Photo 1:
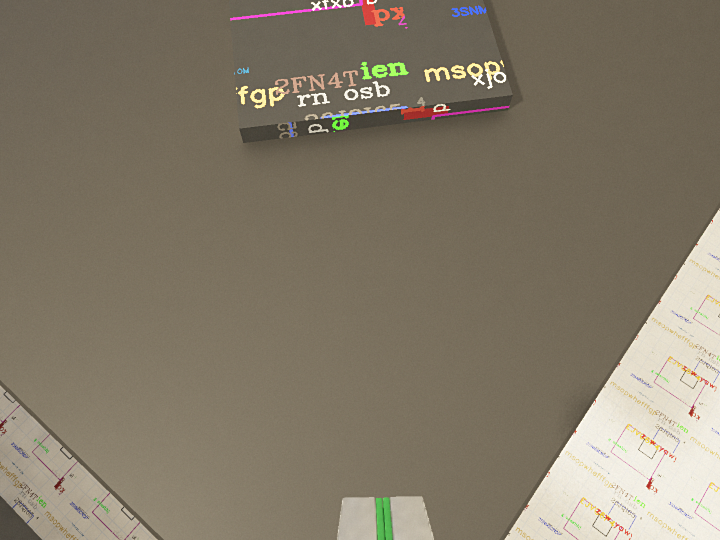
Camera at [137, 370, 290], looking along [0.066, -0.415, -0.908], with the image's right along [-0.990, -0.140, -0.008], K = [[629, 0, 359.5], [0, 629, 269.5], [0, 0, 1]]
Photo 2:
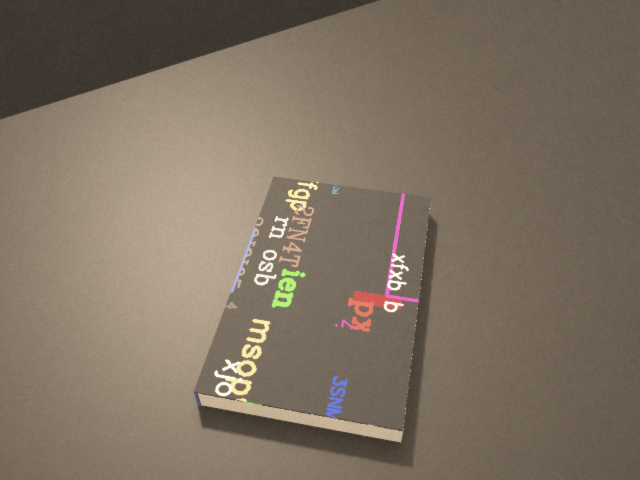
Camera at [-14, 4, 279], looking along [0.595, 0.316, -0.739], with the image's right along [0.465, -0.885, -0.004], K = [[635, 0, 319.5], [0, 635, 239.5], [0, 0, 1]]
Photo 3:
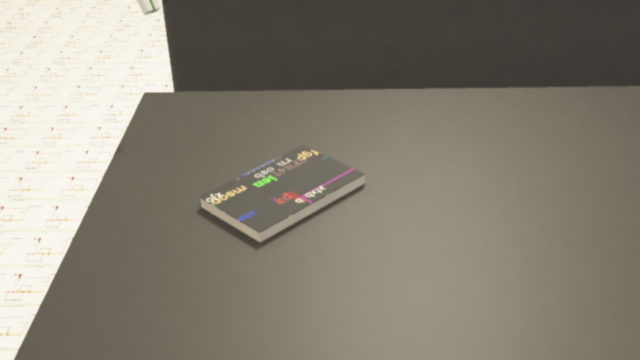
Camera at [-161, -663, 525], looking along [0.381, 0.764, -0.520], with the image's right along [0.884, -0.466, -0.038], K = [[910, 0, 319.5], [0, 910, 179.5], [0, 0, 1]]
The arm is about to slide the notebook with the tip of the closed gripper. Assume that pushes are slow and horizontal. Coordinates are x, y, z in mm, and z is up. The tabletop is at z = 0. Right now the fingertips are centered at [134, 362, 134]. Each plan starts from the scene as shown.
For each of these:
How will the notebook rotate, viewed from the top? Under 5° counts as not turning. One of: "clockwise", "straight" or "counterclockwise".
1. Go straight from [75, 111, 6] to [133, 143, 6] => clockwise
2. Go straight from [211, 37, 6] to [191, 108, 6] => counterclockwise
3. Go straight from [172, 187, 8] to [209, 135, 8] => clockwise
